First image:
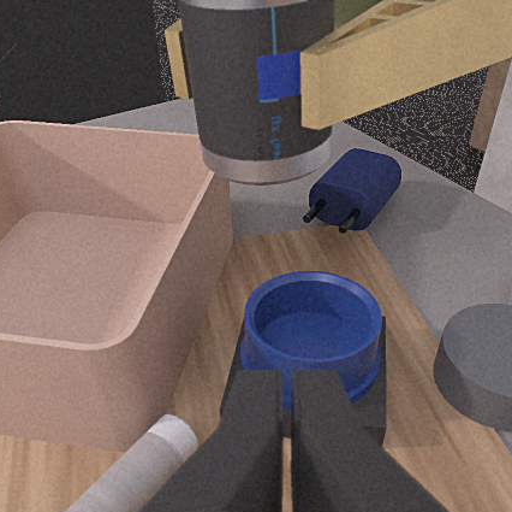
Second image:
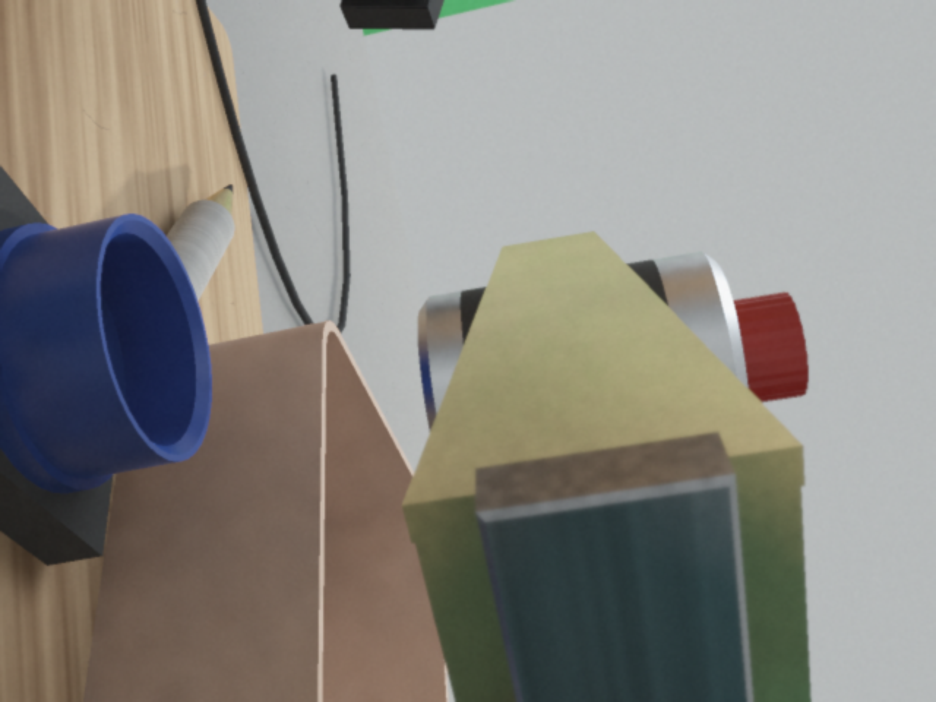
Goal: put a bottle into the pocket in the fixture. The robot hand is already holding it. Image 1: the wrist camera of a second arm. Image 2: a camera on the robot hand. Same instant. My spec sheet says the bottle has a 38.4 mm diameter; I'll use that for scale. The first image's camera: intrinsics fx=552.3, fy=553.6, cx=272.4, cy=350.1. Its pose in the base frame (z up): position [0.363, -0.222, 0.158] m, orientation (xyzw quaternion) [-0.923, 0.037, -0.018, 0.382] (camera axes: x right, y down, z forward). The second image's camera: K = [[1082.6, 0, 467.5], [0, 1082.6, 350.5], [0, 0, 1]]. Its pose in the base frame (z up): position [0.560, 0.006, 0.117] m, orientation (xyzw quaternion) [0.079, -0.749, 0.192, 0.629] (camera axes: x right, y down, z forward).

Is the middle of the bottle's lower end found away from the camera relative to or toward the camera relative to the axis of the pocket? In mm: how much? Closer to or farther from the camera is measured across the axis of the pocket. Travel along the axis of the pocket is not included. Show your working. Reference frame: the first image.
The first image: leading end at (267, 156), pocket at (312, 312)
The second image: leading end at (435, 400), pocket at (160, 337)
Let g be the gap along the axis, d the offset away from the first image's camera, and s the offset to the right in the first image
s ≈ -16.2 mm
In the first image it looks 45.3 mm out along the axis: 0.76 g + 0.65 d + 0.04 s = 45.3
In the second image it looks 45.8 mm out along the axis: 0.92 g - 0.22 d - 0.33 s = 45.8
Solving: g = 47.6 mm, d = 15.1 mm
Answer: 15.1 mm away
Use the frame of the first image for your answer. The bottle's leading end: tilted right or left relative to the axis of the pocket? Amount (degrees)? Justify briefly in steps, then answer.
Leading end at (267, 156)
30 mm back along its center line: (259, 46)
If it were straight, that would be at (266, 46)
The difference has a component of 7.0 px left
At about 3.83 px/mm, that's 7.0 / 3.83 = 1.8 mm
Its back end leans asin(1.8 / 30) = 3° that way, so its leading end points right
Answer: 3 deg right
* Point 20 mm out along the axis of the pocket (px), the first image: (316, 264)
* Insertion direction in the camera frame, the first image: [0.00, 0.71, 0.71]
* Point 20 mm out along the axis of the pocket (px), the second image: (262, 316)
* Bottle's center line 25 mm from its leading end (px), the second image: (569, 379)
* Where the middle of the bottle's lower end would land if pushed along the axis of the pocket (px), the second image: (195, 444)
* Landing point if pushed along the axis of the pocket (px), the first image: (267, 283)
